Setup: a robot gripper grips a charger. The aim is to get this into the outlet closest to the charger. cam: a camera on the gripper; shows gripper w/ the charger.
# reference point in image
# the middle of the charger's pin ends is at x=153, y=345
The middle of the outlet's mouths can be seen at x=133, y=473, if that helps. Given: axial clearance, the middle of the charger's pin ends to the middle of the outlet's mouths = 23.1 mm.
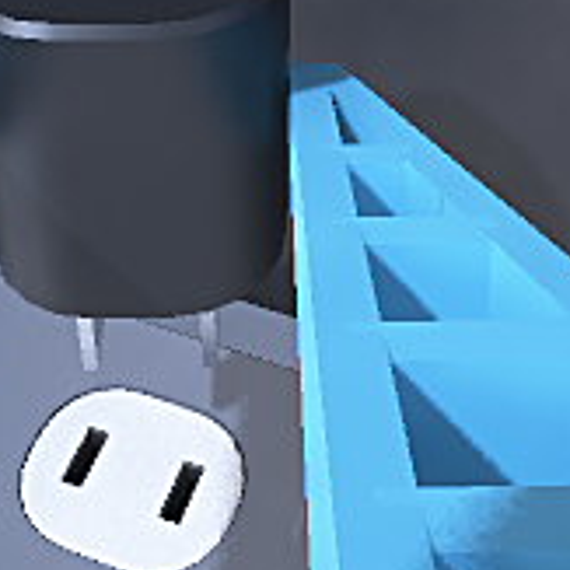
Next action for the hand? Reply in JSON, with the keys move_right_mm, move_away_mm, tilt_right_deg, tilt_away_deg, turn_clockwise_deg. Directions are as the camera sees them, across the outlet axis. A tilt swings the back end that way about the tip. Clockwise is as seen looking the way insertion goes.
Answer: {"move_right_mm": -3.3, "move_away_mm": -0.4, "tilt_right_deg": 1, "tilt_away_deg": 0, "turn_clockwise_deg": 21}
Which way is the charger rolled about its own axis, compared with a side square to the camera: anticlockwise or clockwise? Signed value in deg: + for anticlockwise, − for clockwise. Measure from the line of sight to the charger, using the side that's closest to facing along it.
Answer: -8
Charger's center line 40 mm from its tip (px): x=129, y=66
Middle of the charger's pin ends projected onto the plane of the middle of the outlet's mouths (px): x=160, y=466
